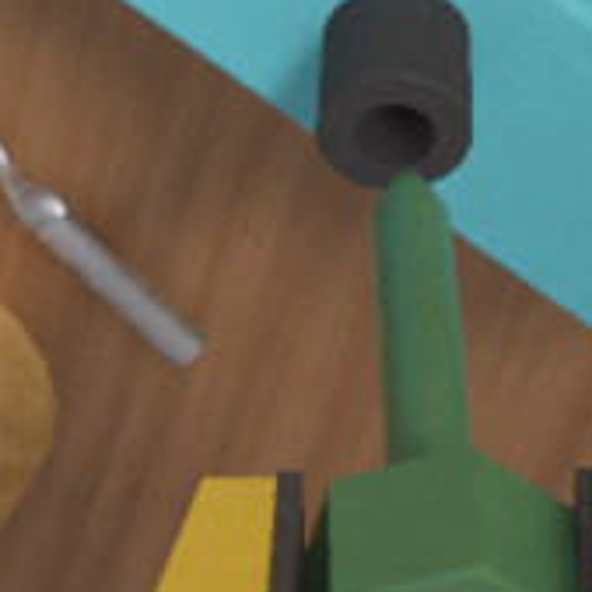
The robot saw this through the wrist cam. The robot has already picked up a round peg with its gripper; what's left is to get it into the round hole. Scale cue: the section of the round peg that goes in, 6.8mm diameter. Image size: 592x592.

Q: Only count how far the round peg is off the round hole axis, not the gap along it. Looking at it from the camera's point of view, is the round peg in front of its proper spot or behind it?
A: front
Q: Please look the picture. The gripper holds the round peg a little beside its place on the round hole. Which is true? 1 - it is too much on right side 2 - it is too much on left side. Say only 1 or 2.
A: 1
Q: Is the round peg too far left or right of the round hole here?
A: right
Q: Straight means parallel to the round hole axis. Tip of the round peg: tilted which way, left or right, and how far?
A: 4° to the left
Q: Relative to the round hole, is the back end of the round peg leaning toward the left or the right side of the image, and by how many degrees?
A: Toward the right side, 4 degrees
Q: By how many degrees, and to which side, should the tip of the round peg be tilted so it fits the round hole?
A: 4° to the right
